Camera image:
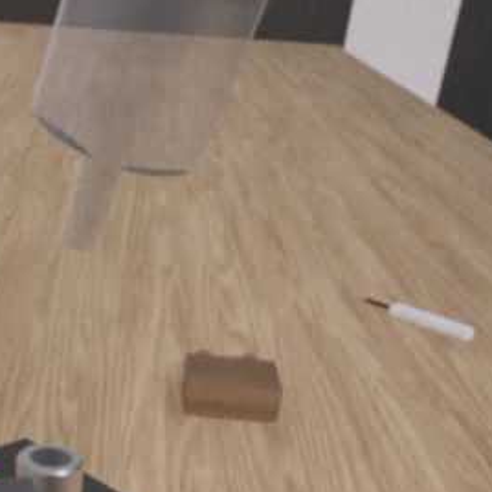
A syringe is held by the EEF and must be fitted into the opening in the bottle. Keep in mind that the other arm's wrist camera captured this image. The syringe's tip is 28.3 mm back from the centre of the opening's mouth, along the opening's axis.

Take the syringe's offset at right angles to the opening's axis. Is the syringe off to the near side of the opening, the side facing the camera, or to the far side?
far

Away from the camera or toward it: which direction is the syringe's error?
Away from the camera.

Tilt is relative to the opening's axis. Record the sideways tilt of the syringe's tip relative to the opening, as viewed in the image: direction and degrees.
Left, 14°

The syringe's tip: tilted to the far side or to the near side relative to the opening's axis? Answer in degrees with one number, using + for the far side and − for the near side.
12

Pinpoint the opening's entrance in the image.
(50, 457)

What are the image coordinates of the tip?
(77, 241)

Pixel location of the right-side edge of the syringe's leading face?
(93, 246)

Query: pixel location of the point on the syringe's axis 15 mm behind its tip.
(120, 119)

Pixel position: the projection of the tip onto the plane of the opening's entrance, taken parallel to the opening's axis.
(61, 454)

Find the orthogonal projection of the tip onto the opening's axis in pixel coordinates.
(65, 243)
